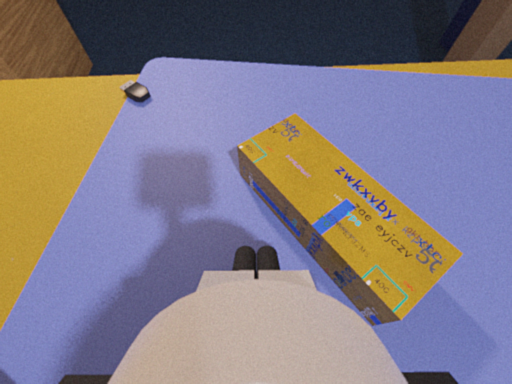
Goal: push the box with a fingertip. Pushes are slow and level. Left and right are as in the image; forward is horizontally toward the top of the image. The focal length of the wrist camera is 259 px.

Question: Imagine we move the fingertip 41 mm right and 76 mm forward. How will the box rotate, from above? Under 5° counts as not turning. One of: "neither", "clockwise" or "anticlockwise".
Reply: clockwise
